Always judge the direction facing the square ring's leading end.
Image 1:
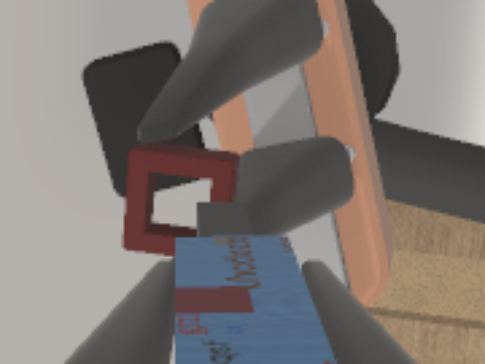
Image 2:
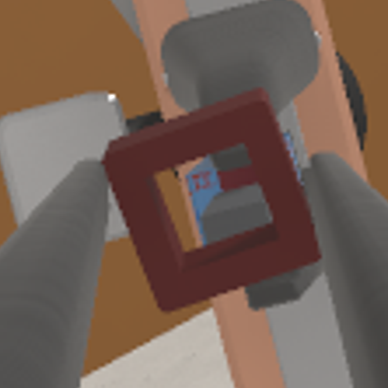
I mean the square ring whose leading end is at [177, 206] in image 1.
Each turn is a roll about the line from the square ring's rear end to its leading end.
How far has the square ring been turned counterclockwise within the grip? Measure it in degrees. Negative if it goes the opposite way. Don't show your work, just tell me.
-19
